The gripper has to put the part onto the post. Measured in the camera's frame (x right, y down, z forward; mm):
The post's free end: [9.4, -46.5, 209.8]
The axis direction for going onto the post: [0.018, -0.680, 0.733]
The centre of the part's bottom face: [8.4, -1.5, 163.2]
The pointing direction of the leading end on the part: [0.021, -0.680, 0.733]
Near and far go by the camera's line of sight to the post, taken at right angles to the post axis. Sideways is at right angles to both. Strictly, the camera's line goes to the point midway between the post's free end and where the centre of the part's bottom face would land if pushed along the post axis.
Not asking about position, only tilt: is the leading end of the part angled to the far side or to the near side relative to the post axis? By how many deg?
0°
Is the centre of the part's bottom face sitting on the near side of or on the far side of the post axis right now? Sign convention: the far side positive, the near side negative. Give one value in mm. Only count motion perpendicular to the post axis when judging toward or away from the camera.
+1.3
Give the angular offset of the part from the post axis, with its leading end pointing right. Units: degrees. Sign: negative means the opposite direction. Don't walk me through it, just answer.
0
